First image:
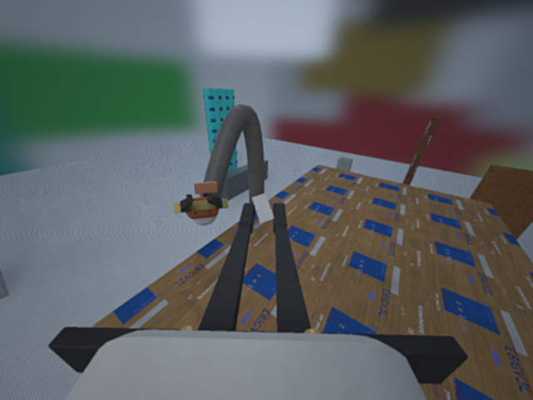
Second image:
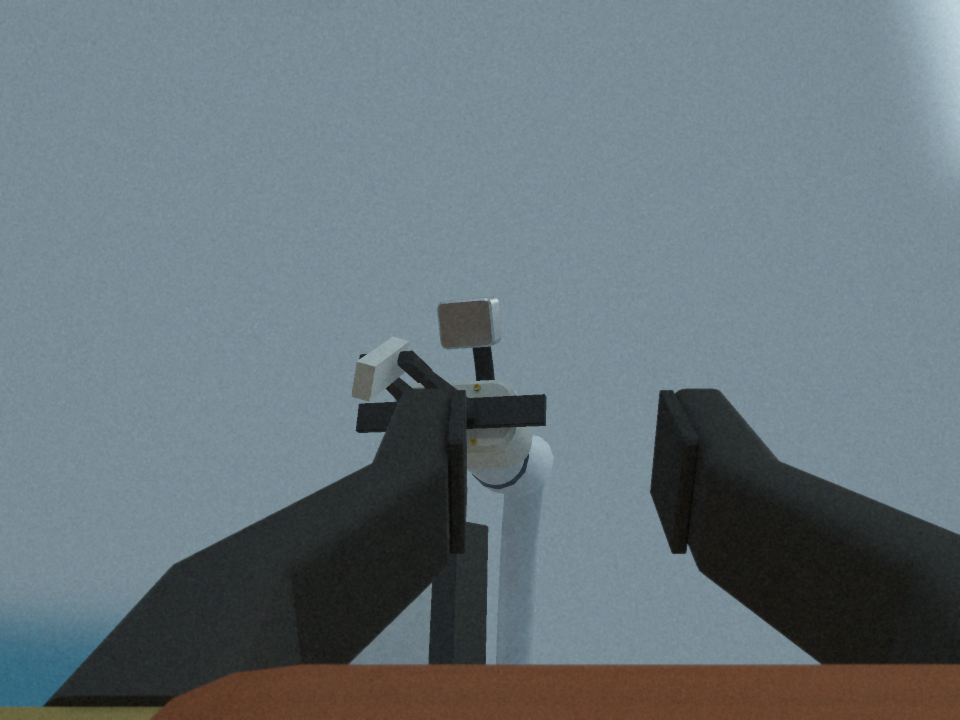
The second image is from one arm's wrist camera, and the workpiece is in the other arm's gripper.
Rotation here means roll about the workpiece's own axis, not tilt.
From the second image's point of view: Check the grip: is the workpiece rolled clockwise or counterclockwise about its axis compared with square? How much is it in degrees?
20° clockwise

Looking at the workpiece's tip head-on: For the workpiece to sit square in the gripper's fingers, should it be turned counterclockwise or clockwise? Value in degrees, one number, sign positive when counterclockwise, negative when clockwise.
20
